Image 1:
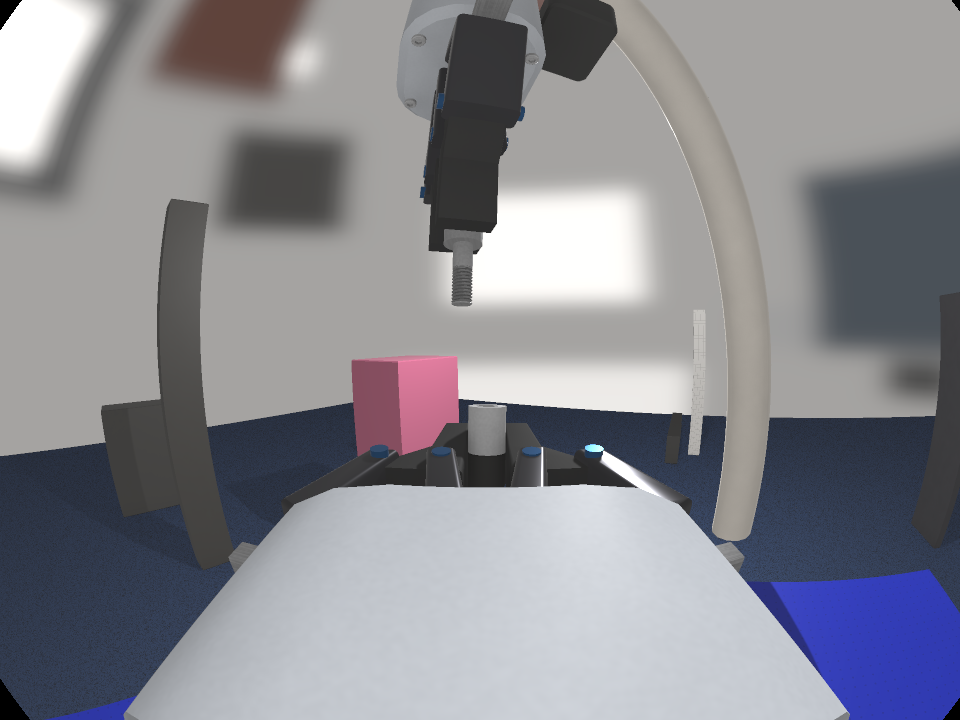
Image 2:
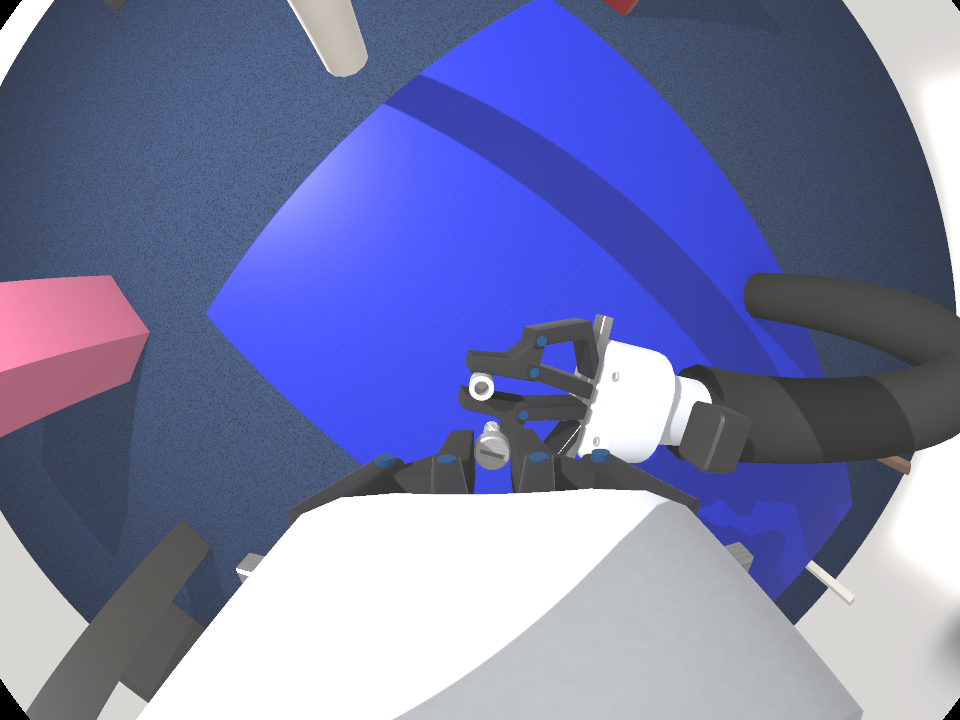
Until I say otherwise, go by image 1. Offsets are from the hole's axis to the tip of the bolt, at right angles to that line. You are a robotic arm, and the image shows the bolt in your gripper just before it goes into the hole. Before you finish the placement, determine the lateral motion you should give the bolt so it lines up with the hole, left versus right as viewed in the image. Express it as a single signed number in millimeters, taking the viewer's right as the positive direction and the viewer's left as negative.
+7.7 mm

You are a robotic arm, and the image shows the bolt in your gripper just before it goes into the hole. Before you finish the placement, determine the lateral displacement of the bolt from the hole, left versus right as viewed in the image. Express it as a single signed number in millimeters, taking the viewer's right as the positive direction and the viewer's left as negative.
-7.7 mm

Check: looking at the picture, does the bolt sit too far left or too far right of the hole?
Too far left

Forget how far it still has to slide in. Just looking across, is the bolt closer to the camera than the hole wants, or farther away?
closer
